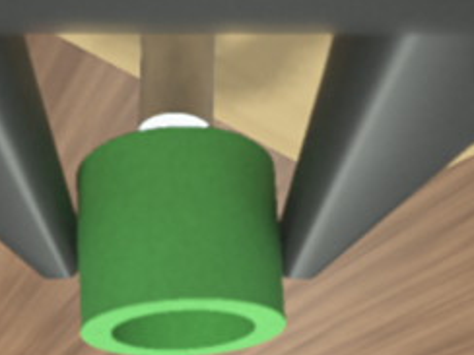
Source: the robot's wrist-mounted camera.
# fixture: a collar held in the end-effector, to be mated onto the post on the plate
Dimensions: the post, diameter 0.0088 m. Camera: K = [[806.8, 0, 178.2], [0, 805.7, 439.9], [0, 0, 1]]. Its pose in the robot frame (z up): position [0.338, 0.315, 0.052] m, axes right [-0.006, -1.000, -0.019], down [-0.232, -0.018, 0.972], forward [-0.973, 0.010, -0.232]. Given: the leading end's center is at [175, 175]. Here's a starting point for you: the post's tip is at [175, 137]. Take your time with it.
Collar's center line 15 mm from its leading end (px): [182, 312]
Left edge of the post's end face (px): [137, 136]
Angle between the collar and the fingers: 91°
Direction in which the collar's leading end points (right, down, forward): [-0.05, -0.99, 0.14]
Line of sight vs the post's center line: 56°
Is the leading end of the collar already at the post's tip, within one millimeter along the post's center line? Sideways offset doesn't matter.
No
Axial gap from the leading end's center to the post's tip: 8.8 mm
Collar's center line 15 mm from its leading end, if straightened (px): [172, 307]
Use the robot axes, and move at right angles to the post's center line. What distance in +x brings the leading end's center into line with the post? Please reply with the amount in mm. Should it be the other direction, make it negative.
-6.3
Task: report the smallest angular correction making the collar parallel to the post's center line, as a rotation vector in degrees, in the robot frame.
[-4, 5, 0]
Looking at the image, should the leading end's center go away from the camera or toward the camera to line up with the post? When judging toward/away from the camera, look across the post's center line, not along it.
Away
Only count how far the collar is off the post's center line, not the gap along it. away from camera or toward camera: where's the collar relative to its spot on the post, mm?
toward camera, 6.3 mm
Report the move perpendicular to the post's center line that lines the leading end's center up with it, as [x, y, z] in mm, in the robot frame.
[-6.3, 0.2, 0.0]
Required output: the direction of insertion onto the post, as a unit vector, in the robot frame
[0.00, 0.00, -1.00]
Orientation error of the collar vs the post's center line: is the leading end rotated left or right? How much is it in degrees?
Left, 4°
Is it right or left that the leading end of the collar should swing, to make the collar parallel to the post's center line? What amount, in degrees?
Right, 4°
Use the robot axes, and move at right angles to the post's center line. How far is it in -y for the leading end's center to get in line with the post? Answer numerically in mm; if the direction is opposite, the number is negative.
-0.2
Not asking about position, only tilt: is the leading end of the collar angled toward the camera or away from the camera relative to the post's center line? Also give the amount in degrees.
Toward, 5°
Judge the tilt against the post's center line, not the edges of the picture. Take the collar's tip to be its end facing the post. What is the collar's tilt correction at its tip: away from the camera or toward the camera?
The tip needs 5° away from the camera.
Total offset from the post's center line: 6.3 mm
